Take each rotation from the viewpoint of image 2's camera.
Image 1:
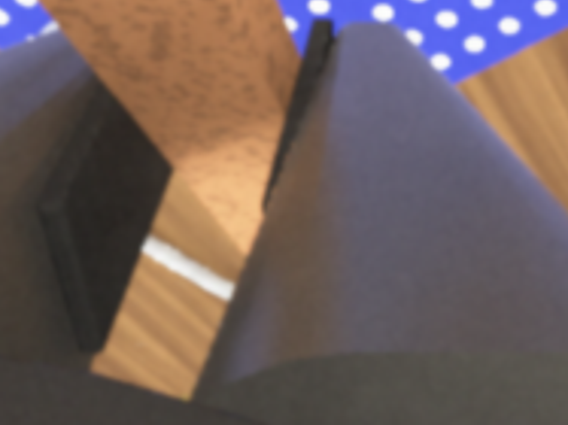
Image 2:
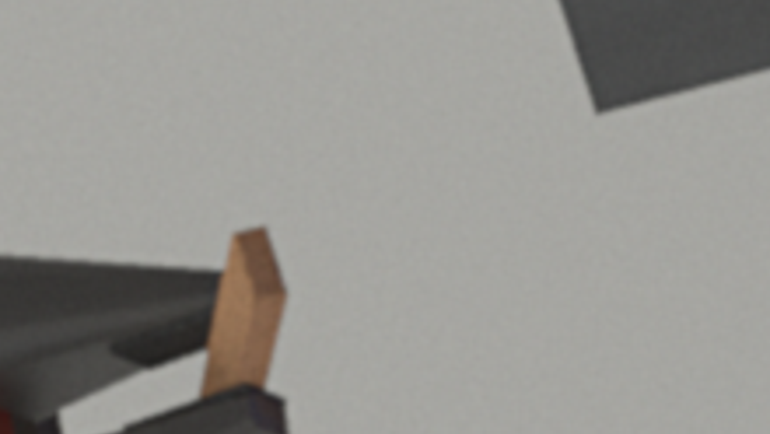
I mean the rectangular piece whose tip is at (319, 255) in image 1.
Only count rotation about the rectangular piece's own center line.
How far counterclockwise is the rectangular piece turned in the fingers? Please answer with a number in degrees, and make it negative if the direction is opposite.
6
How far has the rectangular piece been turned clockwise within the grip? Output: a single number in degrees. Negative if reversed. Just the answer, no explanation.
-6
